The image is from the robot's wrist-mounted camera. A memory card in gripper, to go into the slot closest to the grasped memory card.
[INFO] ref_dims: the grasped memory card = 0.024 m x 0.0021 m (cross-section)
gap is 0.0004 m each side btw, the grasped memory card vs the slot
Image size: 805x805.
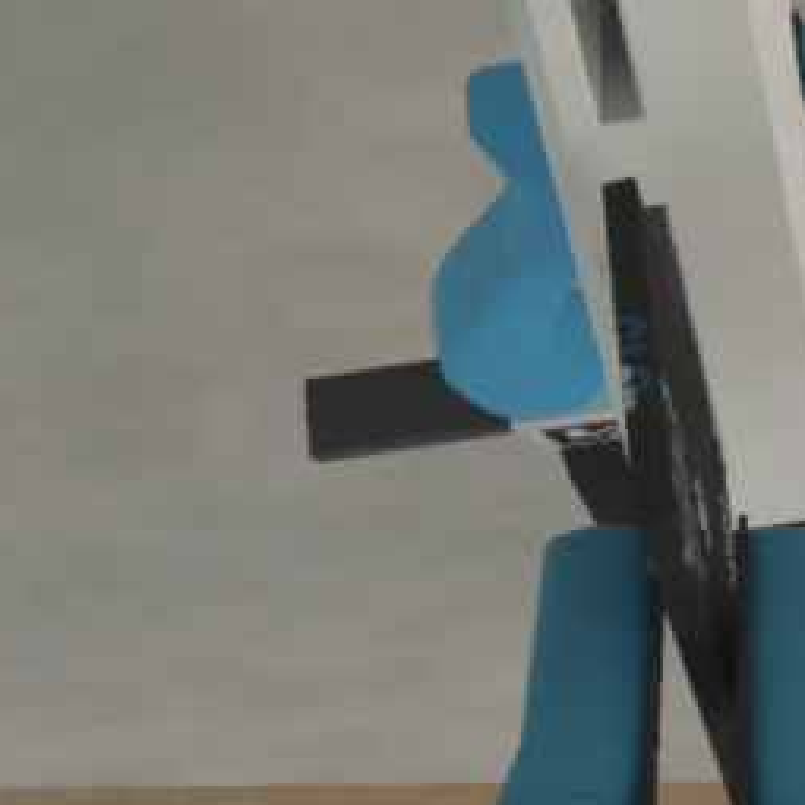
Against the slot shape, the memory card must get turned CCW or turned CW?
CW
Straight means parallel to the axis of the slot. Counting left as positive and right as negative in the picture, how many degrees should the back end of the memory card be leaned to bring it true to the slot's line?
4°
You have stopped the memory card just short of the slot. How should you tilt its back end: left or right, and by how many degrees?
Left, 4°
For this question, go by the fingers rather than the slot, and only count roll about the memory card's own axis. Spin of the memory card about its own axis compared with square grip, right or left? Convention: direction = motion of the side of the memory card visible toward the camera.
Left
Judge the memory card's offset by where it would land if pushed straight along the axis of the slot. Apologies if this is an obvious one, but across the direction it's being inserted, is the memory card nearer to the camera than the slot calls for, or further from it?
nearer
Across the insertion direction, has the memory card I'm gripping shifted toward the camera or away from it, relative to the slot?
It has shifted toward the camera.
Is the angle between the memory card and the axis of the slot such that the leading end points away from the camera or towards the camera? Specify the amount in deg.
Away, 6 degrees
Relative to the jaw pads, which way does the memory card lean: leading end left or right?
Left
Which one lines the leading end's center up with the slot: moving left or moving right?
Right
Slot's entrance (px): (675, 350)
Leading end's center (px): (664, 327)
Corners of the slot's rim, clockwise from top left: (620, 213), (664, 207), (726, 475), (686, 481)
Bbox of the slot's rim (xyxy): [620, 207, 726, 481]
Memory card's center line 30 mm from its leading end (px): (707, 659)
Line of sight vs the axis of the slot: 43 degrees
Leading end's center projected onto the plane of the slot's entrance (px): (664, 288)
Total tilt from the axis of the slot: 7 degrees
